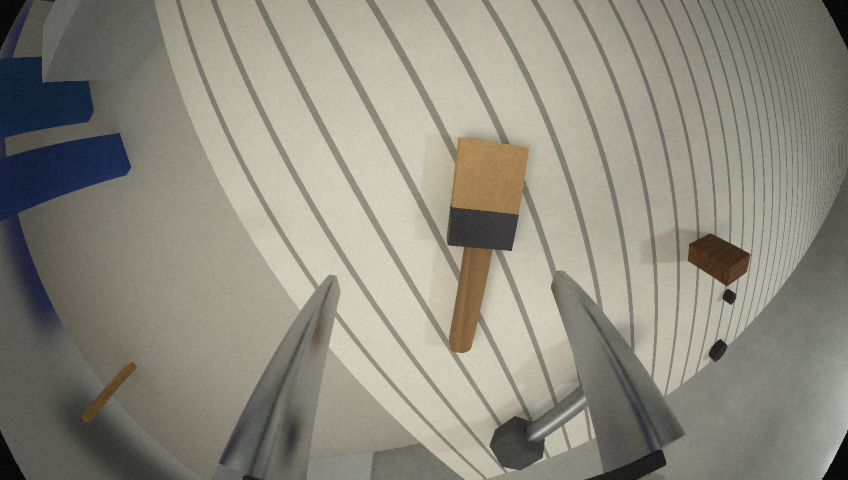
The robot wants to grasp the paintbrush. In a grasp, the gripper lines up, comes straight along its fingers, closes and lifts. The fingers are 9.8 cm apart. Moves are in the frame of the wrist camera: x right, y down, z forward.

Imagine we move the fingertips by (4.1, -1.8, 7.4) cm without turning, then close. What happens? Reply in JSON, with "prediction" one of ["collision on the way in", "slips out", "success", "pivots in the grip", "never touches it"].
{"prediction": "success"}

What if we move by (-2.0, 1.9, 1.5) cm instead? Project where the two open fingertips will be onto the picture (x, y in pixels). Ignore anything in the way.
(311, 313) and (502, 313)

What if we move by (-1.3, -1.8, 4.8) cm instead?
(340, 241) and (500, 239)

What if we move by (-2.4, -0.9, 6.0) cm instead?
(330, 255) and (479, 253)

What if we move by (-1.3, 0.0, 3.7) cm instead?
(336, 273) and (506, 271)

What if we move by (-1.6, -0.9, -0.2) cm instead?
(304, 262) and (524, 259)

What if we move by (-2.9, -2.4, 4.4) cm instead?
(313, 232) and (475, 229)

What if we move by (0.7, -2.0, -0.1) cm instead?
(352, 238) and (568, 235)

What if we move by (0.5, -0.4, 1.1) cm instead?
(354, 271) and (552, 267)
